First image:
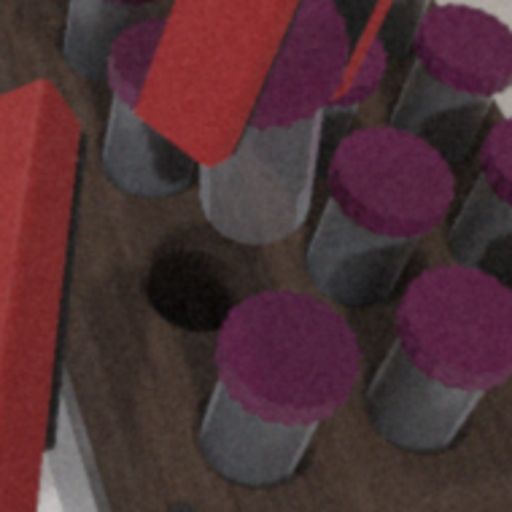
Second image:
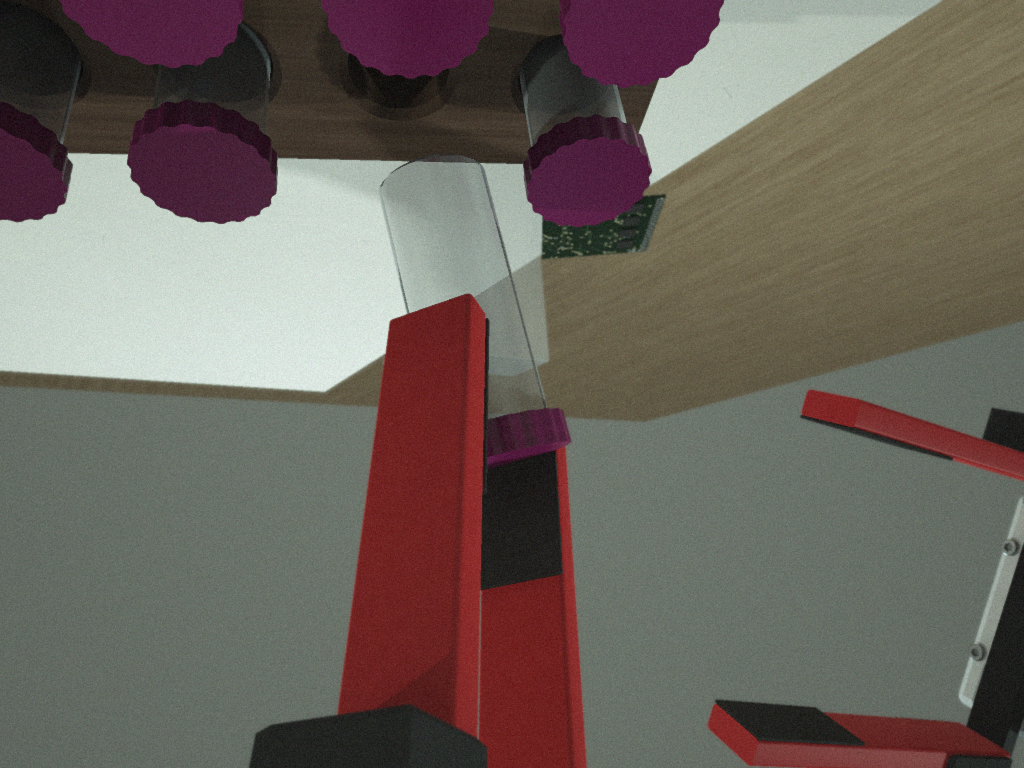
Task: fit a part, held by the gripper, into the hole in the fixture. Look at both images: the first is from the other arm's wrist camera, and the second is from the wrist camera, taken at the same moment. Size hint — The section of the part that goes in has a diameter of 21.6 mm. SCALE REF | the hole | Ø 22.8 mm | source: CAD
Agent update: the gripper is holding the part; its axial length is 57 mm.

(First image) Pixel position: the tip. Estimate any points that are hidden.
(255, 197)

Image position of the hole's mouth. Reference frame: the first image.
(197, 285)

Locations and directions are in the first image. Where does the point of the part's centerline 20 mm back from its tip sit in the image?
(258, 149)

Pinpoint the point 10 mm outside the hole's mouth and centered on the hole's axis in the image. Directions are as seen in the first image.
(206, 257)

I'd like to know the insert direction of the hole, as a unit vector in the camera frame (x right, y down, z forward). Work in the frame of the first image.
[-0.21, 0.52, 0.83]

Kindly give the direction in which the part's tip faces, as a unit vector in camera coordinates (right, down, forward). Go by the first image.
[-0.01, 0.30, 0.95]

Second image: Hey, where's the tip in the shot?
(431, 180)

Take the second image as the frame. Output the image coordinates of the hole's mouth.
(399, 74)

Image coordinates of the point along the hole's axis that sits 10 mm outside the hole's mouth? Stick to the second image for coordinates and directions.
(401, 105)

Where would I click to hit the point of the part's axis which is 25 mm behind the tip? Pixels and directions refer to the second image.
(460, 297)

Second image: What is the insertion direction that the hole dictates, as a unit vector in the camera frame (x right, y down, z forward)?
[-0.11, -0.88, 0.46]

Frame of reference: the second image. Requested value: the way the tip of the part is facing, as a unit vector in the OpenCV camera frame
[-0.24, -0.95, 0.18]

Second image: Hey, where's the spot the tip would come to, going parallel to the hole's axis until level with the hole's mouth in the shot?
(422, 60)

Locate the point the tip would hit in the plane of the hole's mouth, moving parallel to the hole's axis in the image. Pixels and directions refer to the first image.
(220, 300)

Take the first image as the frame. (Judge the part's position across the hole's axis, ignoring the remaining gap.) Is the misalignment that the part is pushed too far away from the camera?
No

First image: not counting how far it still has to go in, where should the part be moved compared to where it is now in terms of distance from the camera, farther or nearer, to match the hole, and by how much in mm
farther, 2.1 mm

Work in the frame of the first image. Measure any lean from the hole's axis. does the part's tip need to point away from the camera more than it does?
no

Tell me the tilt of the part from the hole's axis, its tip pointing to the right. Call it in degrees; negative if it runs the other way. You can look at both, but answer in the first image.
7.1

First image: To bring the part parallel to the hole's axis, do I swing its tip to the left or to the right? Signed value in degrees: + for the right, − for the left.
-7.1
